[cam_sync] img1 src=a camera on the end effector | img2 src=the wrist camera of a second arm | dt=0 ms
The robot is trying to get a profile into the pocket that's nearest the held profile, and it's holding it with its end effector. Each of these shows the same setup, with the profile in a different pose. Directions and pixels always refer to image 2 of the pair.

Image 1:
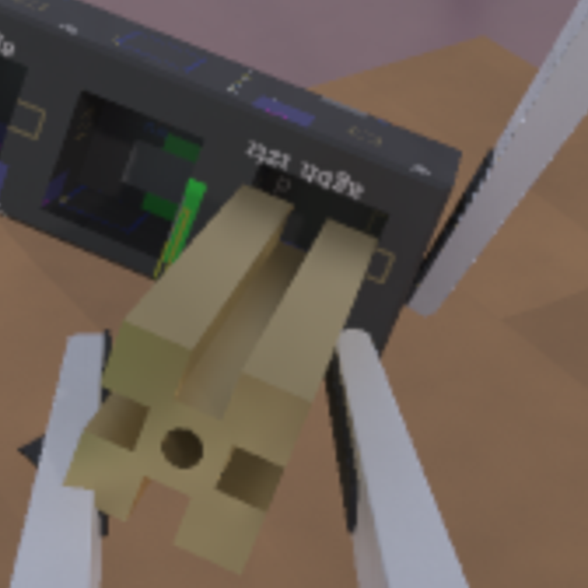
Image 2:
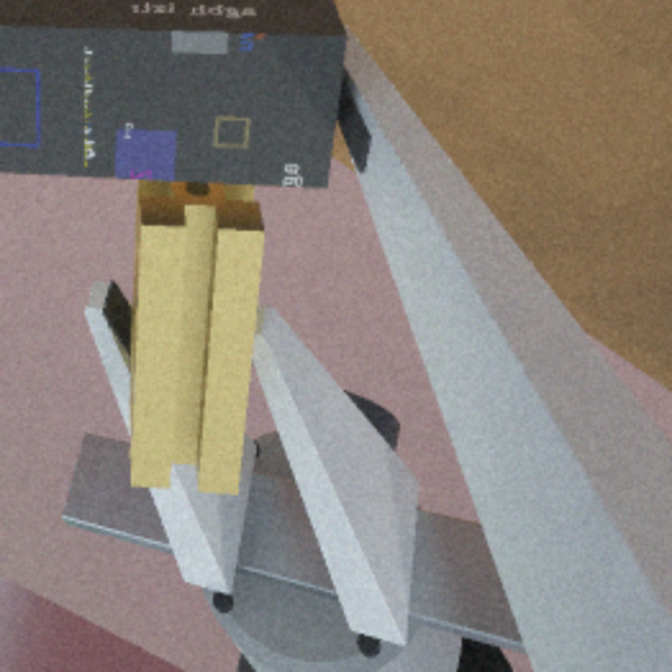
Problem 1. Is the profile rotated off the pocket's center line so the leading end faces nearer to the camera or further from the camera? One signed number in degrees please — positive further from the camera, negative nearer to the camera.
0
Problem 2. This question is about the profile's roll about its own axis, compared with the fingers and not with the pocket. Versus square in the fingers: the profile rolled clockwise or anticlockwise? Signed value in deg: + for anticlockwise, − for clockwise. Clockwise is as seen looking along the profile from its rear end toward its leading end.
-21
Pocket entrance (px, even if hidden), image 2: (202, 118)

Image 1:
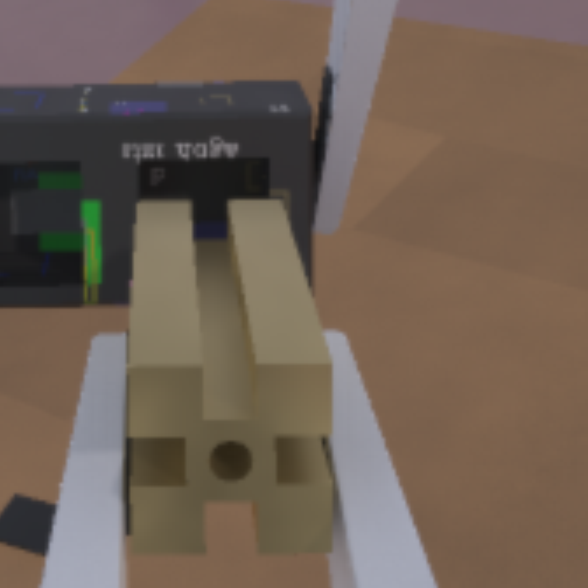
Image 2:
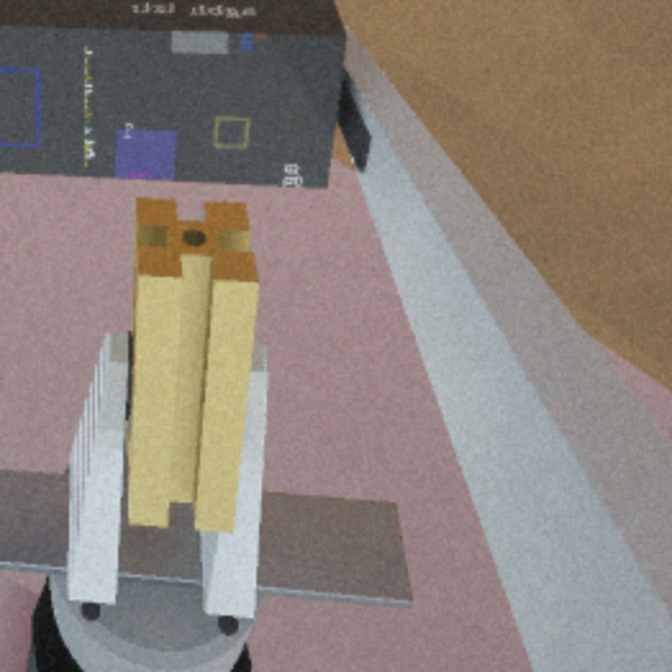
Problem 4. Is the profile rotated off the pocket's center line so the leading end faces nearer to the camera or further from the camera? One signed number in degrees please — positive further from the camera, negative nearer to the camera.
0
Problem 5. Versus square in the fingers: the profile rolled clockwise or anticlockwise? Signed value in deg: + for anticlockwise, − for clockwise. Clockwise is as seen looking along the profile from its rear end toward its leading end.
0
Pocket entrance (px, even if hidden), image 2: (202, 118)

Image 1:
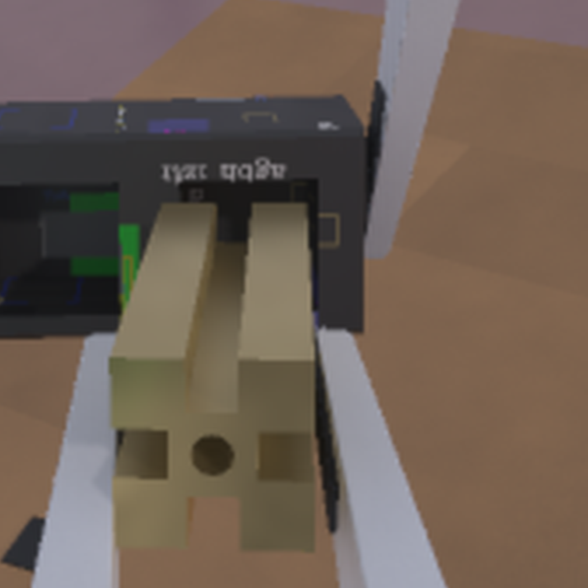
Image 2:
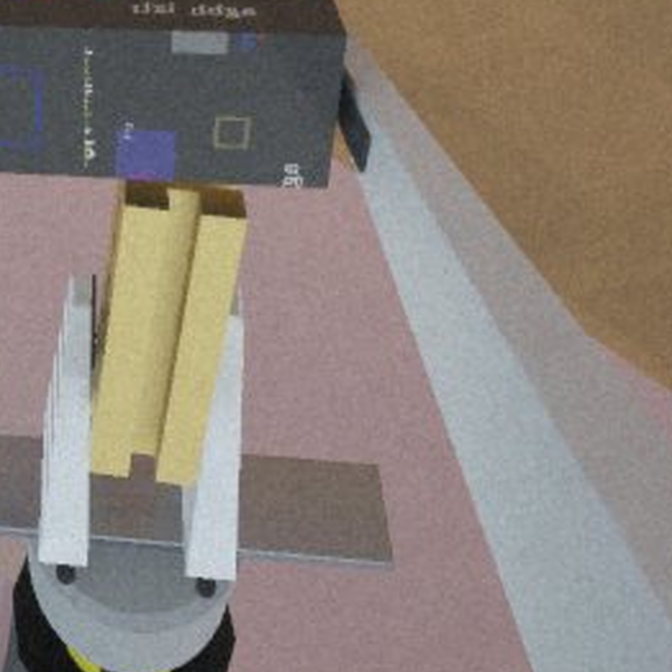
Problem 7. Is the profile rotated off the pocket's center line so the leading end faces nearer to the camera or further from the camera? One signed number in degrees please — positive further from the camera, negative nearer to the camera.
1
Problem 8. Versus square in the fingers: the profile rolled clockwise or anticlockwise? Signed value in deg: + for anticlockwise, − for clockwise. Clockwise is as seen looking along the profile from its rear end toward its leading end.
0
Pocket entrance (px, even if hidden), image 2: (202, 118)

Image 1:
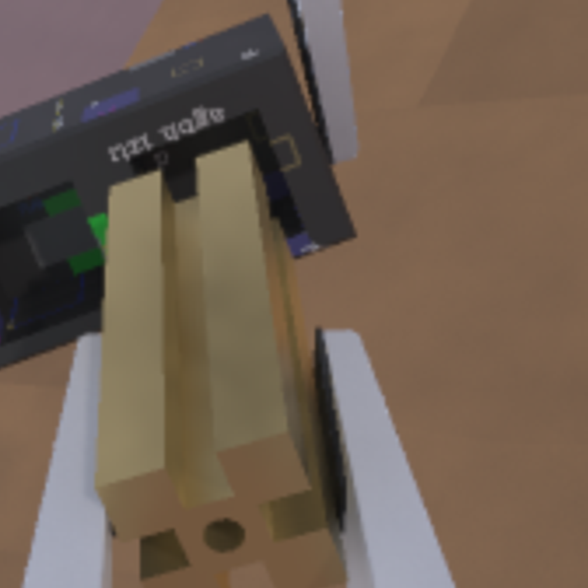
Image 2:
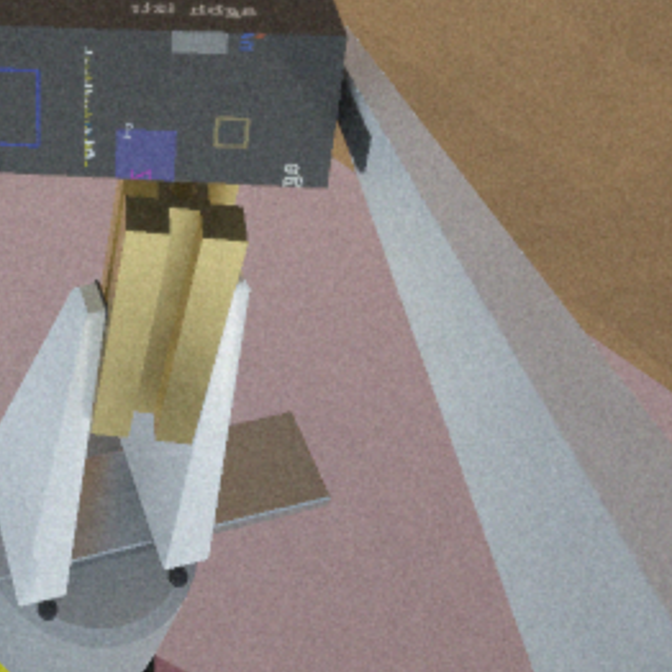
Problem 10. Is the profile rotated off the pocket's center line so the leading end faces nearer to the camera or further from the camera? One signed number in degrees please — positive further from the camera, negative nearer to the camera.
-10
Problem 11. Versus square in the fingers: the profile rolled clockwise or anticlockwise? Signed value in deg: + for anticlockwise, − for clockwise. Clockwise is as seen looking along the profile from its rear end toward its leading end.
19
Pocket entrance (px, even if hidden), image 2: (202, 118)

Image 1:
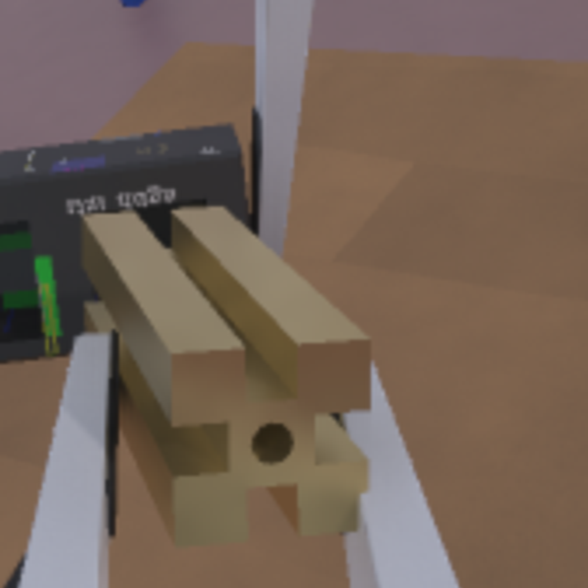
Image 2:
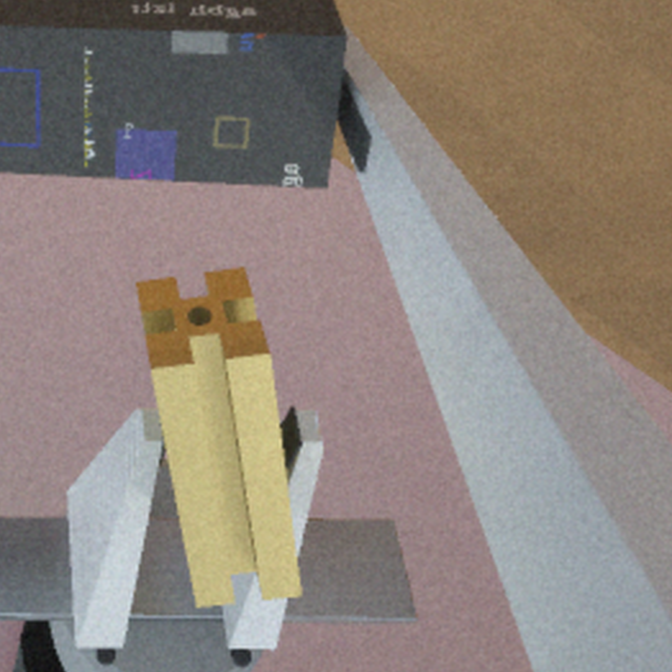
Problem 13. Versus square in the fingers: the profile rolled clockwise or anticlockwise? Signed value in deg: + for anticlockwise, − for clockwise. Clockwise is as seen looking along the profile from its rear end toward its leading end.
0
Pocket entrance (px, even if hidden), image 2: (202, 118)
